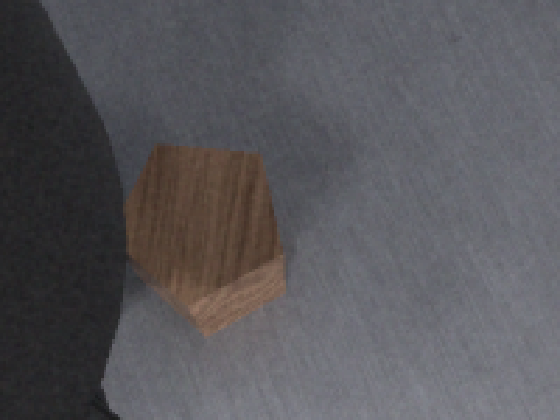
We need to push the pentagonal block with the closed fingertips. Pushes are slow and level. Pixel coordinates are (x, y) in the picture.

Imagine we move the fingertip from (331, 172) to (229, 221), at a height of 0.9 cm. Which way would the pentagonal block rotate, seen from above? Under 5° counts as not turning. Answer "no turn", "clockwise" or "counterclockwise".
counterclockwise
